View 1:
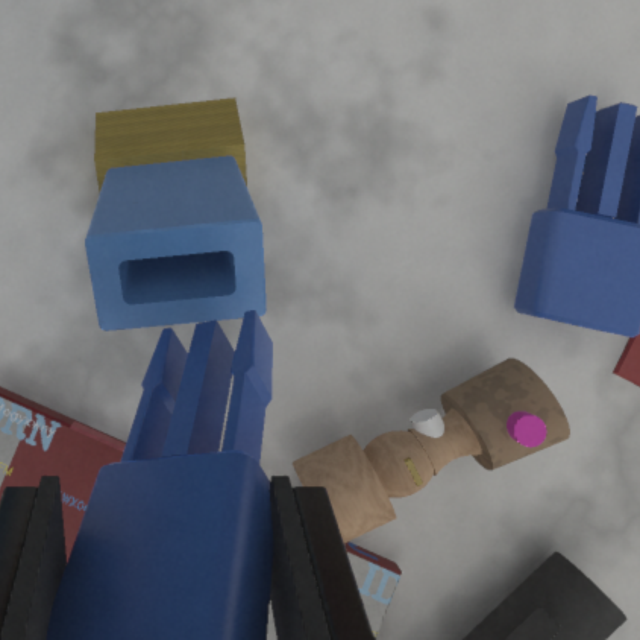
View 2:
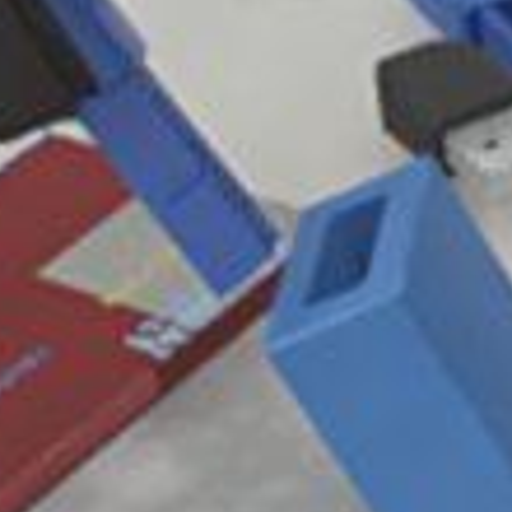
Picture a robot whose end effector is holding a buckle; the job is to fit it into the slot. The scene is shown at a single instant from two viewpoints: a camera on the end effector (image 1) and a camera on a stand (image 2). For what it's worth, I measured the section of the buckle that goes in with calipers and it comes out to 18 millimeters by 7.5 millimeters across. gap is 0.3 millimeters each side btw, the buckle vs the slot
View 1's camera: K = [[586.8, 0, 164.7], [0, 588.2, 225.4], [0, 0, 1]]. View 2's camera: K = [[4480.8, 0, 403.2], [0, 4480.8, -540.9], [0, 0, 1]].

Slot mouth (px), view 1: (177, 278)
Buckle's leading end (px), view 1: (216, 336)
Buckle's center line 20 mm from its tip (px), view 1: (193, 446)
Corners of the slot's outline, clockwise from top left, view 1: (117, 261), (233, 249), (236, 294), (124, 305)
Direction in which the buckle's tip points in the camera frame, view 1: [0.22, -0.57, 0.79]
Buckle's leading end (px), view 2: (250, 267)
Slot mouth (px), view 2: (347, 249)
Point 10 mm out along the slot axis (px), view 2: (300, 178)
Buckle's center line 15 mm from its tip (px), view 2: (164, 158)
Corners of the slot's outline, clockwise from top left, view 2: (328, 216), (390, 189), (366, 283), (302, 311)
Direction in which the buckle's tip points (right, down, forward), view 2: [0.62, 0.78, -0.03]
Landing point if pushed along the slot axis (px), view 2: (275, 304)
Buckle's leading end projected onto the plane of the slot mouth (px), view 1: (214, 319)
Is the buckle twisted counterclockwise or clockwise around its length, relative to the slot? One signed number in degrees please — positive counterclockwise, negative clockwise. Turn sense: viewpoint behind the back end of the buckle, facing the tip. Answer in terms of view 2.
20
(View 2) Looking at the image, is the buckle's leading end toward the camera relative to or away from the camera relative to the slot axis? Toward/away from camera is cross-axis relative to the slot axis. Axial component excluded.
Toward
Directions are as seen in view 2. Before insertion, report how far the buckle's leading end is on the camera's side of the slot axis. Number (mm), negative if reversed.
1
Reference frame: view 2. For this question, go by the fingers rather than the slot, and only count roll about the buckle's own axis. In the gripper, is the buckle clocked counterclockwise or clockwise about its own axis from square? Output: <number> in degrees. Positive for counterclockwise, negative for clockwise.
28
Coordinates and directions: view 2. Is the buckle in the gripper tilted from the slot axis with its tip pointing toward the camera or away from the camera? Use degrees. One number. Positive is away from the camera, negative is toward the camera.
-18
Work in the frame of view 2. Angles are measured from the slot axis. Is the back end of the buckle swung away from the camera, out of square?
Yes
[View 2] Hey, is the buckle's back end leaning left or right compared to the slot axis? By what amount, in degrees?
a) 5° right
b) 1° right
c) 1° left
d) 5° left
d
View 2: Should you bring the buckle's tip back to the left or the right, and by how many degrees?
The left, 5°
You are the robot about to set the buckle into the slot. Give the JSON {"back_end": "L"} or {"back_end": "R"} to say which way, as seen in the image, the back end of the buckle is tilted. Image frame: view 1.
{"back_end": "L"}
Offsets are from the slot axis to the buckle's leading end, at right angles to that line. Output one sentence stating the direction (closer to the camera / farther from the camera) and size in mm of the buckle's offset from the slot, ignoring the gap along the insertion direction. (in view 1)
The buckle is 8 mm farther from the camera.
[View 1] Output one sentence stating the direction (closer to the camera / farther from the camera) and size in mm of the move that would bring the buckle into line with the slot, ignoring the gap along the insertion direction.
Move it 8 mm closer to the camera.
